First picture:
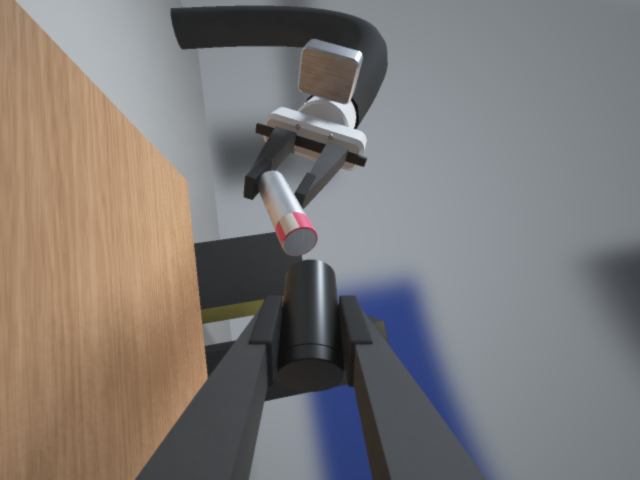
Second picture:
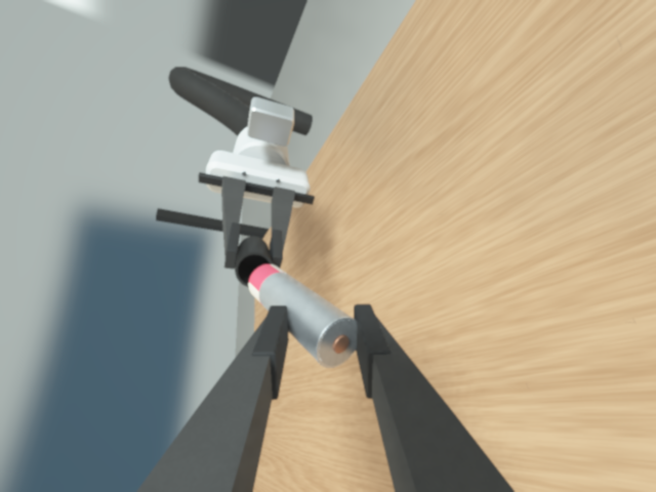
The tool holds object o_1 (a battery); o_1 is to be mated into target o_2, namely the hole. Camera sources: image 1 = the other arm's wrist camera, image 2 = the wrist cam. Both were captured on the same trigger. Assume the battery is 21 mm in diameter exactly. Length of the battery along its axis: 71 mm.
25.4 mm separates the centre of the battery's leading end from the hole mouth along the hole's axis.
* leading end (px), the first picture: (300, 242)
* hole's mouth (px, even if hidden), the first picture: (310, 278)
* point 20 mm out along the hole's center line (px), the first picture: (310, 251)
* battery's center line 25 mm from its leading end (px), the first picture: (288, 217)
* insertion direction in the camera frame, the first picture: [0.00, 0.62, -0.78]
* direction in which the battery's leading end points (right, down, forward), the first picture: [0.33, 0.62, -0.71]
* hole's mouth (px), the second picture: (254, 270)
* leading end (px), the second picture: (266, 281)
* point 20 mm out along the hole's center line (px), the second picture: (255, 281)
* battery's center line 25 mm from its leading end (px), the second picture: (285, 298)
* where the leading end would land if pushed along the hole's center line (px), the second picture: (263, 267)
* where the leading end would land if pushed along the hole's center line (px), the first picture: (298, 274)

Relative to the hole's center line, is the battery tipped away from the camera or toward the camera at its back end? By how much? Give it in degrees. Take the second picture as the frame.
away, 3 degrees

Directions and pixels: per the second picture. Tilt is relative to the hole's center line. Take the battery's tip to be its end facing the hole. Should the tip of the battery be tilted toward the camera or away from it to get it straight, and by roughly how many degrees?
Away from the camera, 3°

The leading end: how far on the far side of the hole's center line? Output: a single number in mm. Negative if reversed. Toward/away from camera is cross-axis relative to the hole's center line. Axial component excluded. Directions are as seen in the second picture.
-1

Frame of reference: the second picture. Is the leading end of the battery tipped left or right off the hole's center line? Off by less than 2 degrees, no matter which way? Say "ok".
left

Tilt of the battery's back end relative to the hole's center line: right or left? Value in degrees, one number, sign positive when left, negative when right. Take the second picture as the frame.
-19

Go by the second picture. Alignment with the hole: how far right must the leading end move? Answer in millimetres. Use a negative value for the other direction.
-6

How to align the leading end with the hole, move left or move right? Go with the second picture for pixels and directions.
left

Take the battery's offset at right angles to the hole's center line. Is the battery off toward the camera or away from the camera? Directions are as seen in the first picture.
toward the camera

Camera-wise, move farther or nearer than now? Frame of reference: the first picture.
Farther
